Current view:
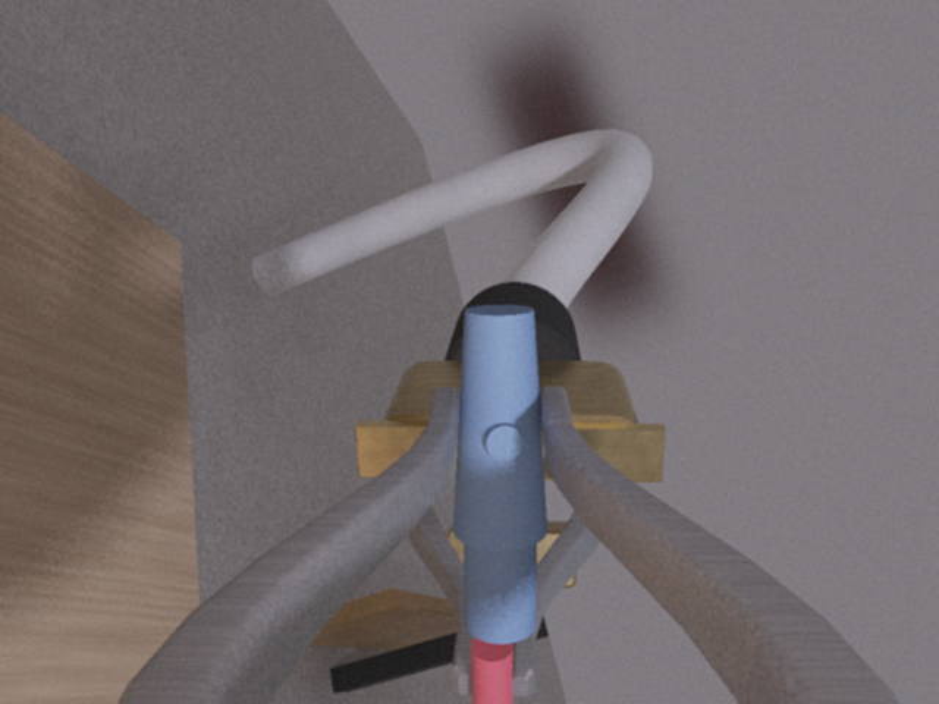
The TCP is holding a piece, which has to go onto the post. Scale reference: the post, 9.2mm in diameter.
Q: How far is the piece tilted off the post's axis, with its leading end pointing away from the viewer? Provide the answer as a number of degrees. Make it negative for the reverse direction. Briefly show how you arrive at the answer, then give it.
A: If it were straight, the piece would be seen about 49° from end-on
It's seen about 58° from end-on
Its back end leans 58 - 49 = 9° away from the viewer, so its leading end points toward the viewer
Answer: -9
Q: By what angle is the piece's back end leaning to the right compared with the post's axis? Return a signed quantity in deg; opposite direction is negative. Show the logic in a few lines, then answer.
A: Leading end at (500, 623)
50 mm back along its center line: (499, 402)
If it were straight, that would be at (498, 415)
The difference has a component of 1.6 px to the right
At about 5.04 px/mm, that's 1.6 / 5.04 = 0.3 mm
Its back end leans asin(0.3 / 50) = 0° that way
Answer: 0
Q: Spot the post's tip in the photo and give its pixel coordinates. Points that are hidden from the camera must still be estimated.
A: (491, 646)
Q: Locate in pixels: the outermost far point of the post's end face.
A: (491, 631)
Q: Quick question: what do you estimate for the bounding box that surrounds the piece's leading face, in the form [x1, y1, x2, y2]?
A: [464, 604, 536, 644]
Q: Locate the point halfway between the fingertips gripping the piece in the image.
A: (499, 399)
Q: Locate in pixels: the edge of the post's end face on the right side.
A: (512, 646)
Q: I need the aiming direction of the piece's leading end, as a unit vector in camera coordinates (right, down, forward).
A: [0.01, 0.98, 0.22]
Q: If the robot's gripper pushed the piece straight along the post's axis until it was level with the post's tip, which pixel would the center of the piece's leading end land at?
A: (500, 646)
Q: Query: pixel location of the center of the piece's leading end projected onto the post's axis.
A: (491, 623)
